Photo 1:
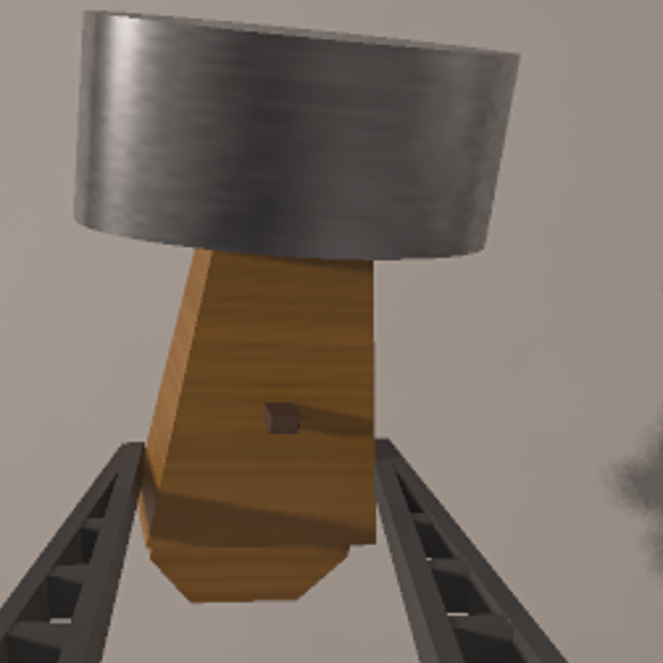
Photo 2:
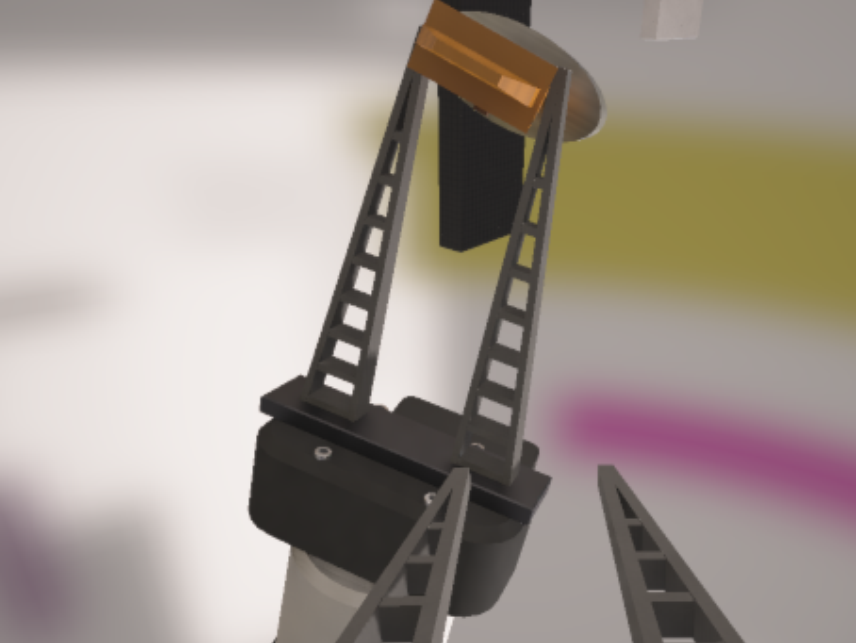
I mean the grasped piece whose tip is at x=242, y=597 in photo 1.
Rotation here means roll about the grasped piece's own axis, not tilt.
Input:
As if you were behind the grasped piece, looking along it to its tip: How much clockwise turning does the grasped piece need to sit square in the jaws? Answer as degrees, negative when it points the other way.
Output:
11.4

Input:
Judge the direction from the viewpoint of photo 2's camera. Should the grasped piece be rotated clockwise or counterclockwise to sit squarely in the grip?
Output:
counterclockwise

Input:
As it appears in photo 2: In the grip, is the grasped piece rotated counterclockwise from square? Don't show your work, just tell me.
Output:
no
